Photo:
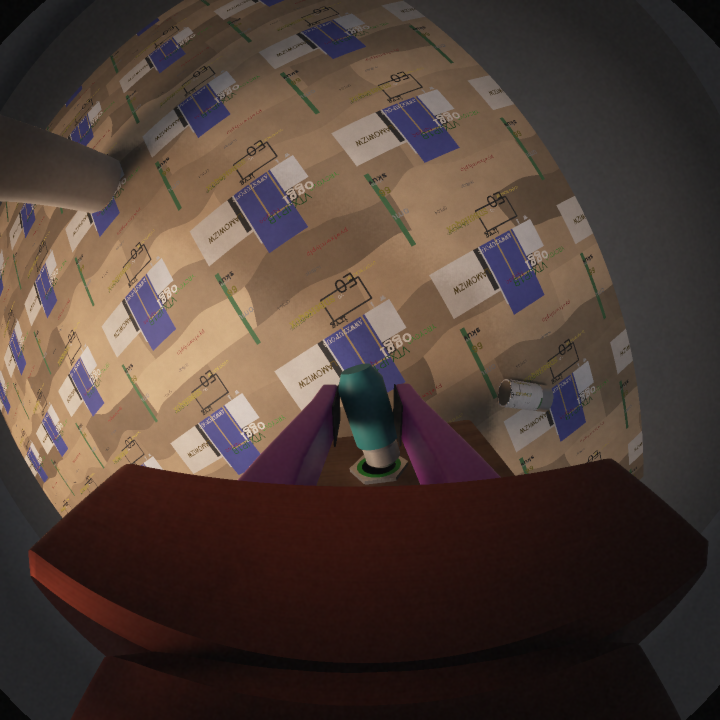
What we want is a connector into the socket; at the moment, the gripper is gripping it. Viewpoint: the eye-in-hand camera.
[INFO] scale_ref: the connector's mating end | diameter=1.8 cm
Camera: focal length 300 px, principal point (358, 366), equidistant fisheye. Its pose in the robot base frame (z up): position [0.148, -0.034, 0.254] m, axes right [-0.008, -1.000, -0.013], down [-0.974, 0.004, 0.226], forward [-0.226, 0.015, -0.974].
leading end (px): (384, 460)
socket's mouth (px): (378, 465)
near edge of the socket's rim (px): (379, 474)
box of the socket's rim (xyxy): [361, 456, 395, 474]
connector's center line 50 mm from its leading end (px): (356, 371)
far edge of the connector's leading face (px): (383, 454)
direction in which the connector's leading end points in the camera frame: [0.29, 0.93, 0.22]
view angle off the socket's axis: 58°
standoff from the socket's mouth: 3.4 mm
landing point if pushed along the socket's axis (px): (385, 466)

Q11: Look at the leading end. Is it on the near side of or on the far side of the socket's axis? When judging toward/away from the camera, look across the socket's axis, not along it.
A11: near side

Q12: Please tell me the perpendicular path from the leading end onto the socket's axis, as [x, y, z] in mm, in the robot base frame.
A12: [-0.4, 3.2, -2.0]

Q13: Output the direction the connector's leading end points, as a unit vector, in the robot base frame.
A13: [-0.96, -0.28, -0.01]

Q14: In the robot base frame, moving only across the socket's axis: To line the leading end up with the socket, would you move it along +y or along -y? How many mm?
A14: +y, 3.2 mm

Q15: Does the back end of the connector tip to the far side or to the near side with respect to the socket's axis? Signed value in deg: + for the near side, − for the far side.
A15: 0

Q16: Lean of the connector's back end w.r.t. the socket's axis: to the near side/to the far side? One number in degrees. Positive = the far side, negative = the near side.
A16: 0
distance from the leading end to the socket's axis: 3.8 mm
